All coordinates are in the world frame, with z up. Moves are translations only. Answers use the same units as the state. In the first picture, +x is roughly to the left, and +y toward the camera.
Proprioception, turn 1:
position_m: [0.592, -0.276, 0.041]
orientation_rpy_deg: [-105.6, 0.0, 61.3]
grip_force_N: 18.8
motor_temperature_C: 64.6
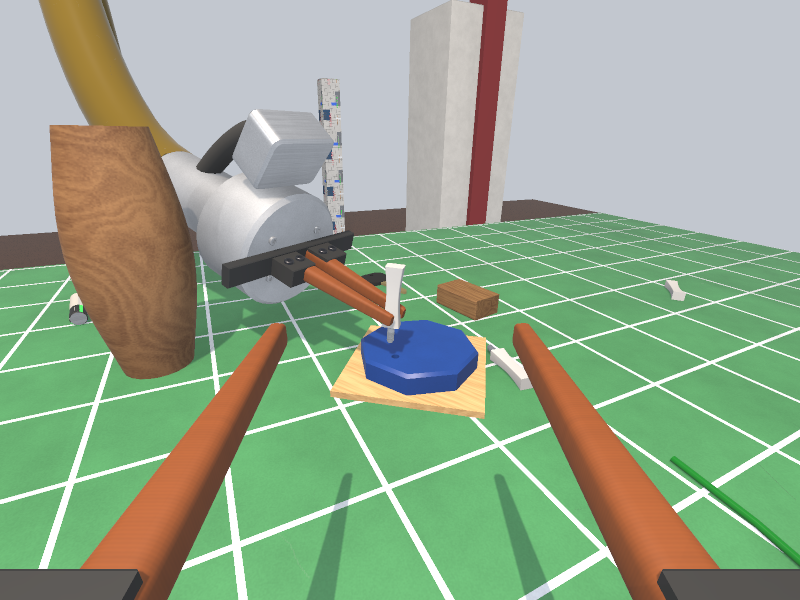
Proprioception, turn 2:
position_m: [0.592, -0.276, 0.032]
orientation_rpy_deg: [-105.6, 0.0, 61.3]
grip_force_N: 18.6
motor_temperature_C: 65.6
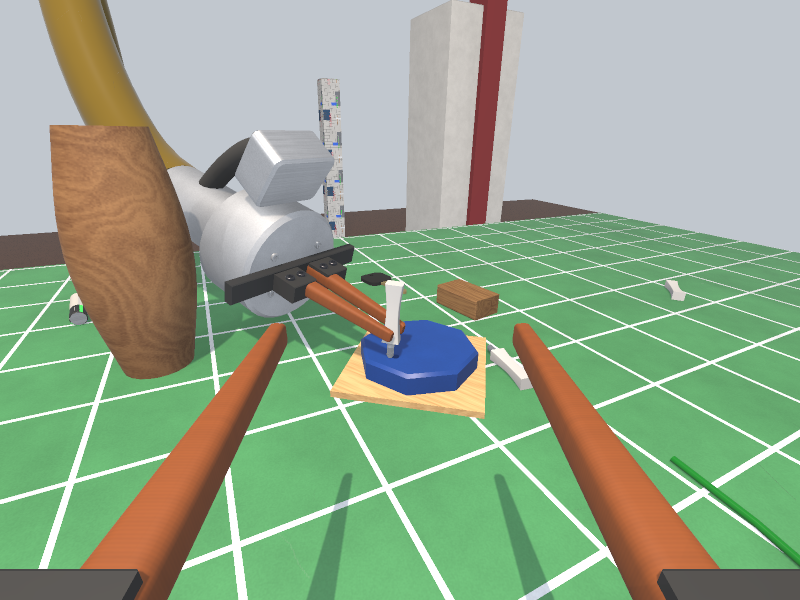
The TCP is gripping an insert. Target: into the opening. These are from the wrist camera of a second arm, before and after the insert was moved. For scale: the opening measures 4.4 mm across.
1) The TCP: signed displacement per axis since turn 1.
[0.000, 0.000, -0.009]
